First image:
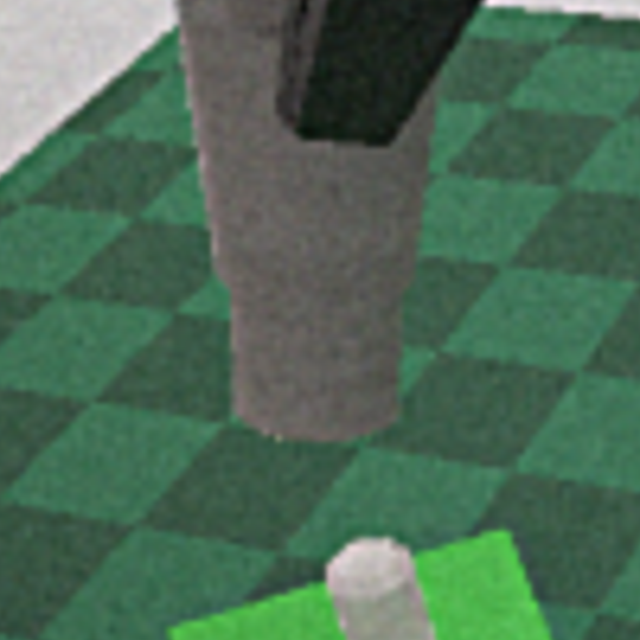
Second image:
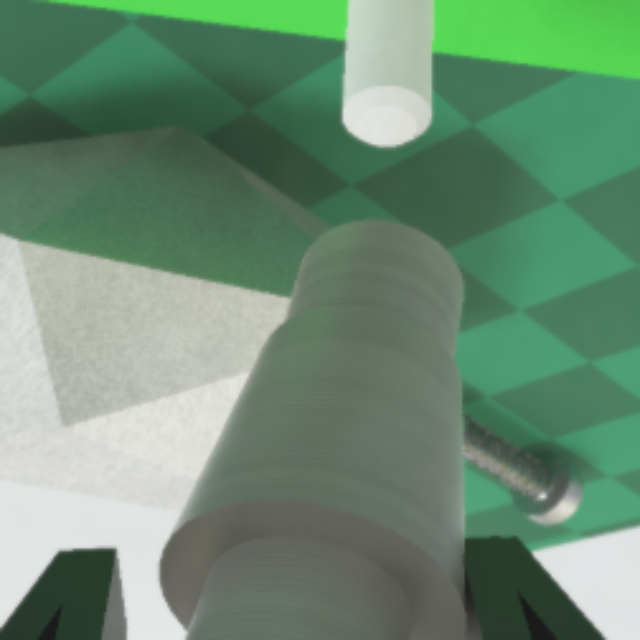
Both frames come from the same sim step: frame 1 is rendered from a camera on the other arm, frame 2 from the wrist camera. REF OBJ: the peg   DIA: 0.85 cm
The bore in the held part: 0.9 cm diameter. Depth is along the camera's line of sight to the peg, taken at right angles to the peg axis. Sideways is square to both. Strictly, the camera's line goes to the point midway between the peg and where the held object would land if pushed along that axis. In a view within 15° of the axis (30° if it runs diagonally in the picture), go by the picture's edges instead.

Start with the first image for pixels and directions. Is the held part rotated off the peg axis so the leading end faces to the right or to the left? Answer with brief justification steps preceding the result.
Leading end at [318, 409]
20 mm back along its center line: [315, 190]
If it were straight, that would be at [255, 215]
The difference has a component of 65.5 px to the right
At about 12.21 px/mm, that's 65.5 / 12.21 = 5.4 mm
Its rear end leans asin(5.4 / 20) = 16° that way, so its leading end points to the left
So: left
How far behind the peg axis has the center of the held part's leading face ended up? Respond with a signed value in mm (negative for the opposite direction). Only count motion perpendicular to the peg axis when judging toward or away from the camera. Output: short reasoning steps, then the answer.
The first image: leading end at [318, 409], peg at [365, 559]
The second image: leading end at [380, 284], peg at [386, 126]
Let g be the gap along the axis, d the offset away from the first image's camera, and s the offset to the right in the first image
s ≈ 0.1 mm
In the first image it looks 14.0 mm out along the axis: 0.78 g + 0.63 d = 14.0
In the second image it looks 0.0 mm across the axis (right is positive): -0.99 d + 0.17 s = 0.0
Solving: g = 17.9 mm, d = 0.0 mm
So: 0.0
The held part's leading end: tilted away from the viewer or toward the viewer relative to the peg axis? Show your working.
If it were straight, the held part would be seen about 55° from end-on
It's seen about 66° from end-on
Its rear end leans 66 - 55 = 11° away from the viewer, so its leading end points toward the viewer
So: toward
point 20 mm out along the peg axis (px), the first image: [311, 392]
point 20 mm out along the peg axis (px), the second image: [380, 304]
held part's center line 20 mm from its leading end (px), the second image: [343, 448]
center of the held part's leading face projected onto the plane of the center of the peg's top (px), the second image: [386, 126]
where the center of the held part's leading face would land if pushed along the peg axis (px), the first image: [366, 559]
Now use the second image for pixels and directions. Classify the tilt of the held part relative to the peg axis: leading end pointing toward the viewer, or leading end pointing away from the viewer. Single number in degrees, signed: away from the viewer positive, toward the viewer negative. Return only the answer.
17
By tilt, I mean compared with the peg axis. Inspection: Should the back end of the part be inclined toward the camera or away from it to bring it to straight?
The back end should be inclined 17° away from the camera.
